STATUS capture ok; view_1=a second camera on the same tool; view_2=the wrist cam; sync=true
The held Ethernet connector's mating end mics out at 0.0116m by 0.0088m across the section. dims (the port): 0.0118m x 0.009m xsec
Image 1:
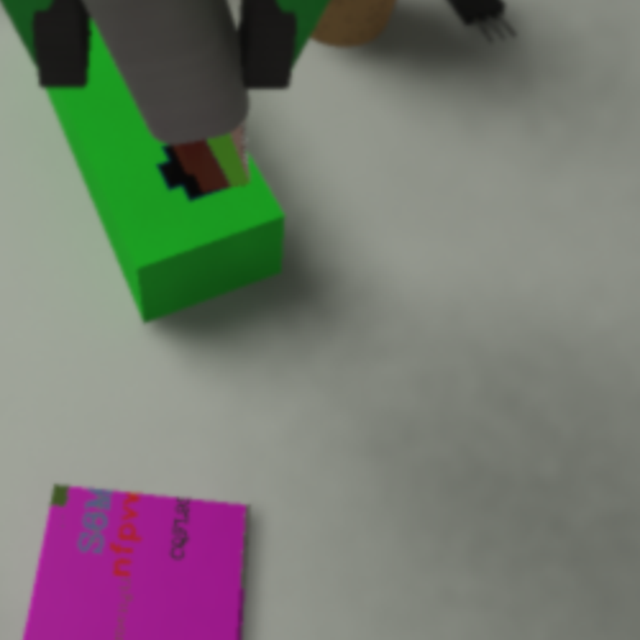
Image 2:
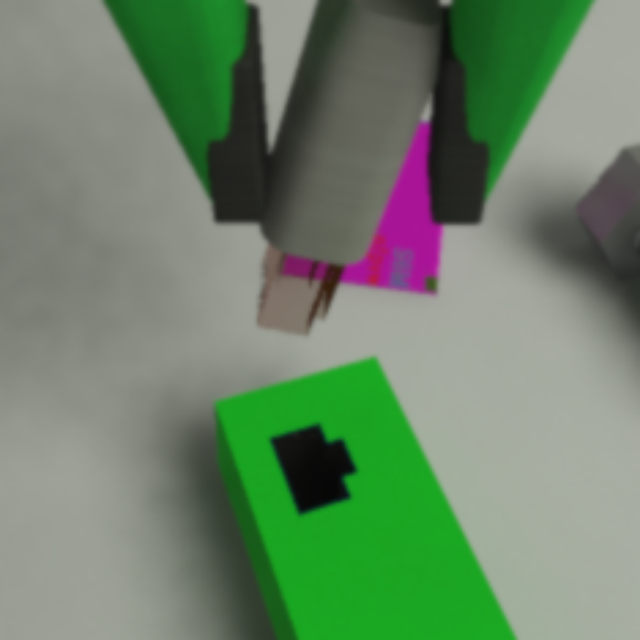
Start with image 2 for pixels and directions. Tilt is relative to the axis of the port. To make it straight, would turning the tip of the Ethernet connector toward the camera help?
No
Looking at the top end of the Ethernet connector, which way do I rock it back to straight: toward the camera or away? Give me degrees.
Toward the camera, 4.2°
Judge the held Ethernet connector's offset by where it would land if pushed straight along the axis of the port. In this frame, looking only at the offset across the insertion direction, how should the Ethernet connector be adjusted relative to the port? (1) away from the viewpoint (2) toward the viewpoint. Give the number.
2
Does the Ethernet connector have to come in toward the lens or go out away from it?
in
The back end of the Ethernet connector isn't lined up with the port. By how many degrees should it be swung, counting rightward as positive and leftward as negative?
-13.3°
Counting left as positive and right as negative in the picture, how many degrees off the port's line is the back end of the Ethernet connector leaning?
-13.3°
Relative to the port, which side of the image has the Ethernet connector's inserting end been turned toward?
Left
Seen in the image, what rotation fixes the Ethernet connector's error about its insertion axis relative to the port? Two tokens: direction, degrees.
anticlockwise 21.2
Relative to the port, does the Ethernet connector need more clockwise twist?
No.
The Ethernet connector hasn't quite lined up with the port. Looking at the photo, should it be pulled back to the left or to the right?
It should be pulled back to the right.
